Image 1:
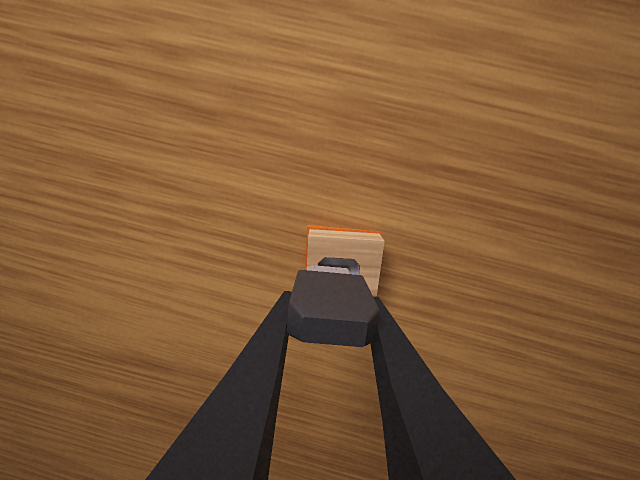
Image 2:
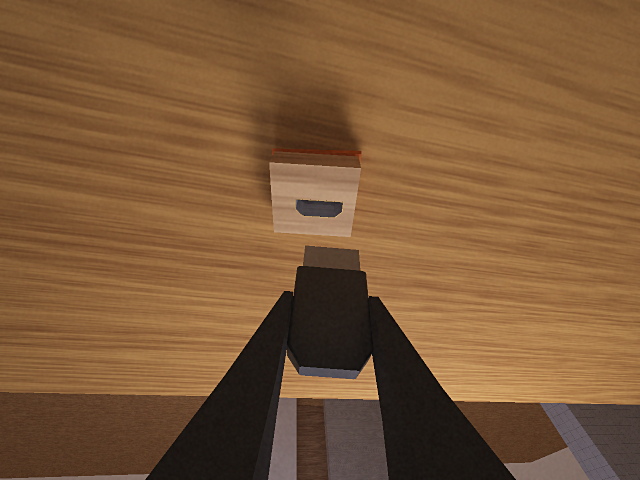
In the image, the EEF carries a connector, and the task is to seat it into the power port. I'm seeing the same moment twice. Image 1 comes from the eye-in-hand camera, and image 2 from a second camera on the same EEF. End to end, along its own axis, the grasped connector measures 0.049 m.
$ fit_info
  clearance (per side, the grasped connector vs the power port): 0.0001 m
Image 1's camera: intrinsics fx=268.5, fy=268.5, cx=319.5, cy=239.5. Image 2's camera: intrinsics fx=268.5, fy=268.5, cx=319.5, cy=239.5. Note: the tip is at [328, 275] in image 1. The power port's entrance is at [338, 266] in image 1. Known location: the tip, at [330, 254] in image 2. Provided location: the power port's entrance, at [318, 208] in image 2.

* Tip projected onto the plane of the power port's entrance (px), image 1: [327, 254]
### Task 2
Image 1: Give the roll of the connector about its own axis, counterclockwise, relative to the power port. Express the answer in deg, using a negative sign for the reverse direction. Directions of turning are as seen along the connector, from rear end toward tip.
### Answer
-2
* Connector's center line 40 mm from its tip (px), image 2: [329, 344]
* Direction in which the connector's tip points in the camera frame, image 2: [0.04, -0.71, 0.70]
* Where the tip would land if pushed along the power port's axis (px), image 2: [331, 220]
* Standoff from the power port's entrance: 26.5 mm
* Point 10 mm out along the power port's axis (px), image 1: [339, 273]
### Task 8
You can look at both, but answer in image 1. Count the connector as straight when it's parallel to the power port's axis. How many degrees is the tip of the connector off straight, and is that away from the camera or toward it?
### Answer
7°, away from the camera
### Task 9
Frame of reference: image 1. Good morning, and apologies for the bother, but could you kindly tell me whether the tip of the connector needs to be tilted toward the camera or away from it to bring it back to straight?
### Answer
Toward
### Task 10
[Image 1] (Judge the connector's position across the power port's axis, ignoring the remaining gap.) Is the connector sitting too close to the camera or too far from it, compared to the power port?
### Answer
Too close
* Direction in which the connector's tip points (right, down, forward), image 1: [0.00, -0.19, 0.98]
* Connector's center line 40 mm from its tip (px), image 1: [332, 317]
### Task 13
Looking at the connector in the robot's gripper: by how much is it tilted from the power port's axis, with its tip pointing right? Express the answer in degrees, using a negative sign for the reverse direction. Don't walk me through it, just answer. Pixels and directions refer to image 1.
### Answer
-1
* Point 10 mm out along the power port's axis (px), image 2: [318, 220]
